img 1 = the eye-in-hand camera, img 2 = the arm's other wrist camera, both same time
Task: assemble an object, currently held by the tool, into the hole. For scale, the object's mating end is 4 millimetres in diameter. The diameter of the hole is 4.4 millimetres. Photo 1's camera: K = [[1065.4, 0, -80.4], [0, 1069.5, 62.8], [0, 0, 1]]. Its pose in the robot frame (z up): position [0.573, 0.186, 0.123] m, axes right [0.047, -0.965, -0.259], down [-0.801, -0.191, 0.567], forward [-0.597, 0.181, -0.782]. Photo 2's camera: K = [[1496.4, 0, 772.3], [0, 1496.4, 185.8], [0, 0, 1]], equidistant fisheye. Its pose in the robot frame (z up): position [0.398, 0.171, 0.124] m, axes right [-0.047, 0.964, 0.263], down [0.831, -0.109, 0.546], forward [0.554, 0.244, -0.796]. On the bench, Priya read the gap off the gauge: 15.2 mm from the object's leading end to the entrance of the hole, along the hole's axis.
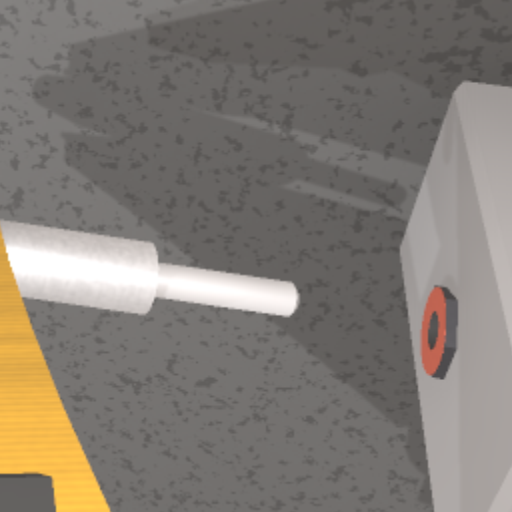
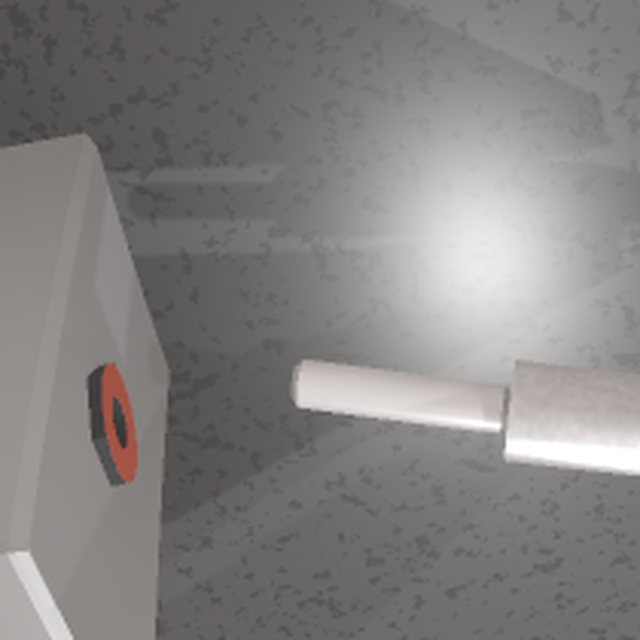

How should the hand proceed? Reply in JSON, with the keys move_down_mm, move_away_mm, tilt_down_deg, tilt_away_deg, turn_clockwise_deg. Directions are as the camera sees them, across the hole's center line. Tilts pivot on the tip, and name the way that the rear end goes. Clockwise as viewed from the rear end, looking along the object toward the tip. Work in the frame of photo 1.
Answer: {"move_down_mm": 0.6, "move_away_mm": -1.0, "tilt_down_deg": -2, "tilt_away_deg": 17, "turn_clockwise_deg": 0}
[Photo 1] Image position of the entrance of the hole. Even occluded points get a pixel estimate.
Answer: (433, 330)
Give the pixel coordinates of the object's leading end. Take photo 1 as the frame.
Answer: (293, 299)
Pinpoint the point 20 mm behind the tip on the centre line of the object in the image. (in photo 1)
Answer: (129, 275)
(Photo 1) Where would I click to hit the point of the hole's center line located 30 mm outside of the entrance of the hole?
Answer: (166, 282)
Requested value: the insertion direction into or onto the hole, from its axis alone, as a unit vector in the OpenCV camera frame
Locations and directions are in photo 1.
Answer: [0.97, 0.14, -0.22]
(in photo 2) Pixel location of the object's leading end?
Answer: (294, 382)
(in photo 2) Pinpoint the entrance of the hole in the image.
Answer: (119, 422)
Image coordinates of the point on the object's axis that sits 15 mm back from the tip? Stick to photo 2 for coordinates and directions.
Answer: (474, 405)
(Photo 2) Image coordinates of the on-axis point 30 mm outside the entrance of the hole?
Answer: (471, 363)
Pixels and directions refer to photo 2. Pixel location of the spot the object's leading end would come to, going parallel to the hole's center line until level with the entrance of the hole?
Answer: (119, 411)
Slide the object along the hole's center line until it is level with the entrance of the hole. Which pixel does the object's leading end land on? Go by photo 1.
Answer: (431, 324)
